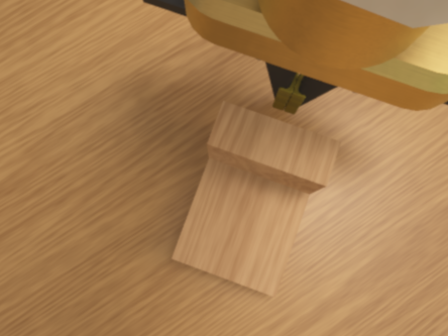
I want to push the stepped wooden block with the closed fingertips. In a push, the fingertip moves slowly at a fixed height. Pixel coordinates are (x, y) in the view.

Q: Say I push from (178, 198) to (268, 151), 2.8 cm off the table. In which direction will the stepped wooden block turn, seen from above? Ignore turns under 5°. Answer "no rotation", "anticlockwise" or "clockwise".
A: clockwise
